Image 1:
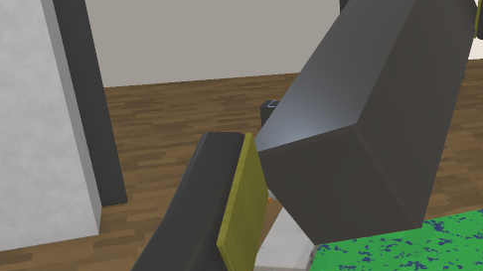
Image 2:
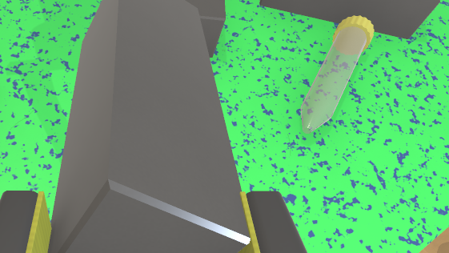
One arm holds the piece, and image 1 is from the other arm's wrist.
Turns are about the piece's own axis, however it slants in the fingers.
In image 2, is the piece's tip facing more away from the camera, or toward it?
away
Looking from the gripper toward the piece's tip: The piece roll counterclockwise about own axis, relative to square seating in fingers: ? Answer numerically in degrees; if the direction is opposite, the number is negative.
-29
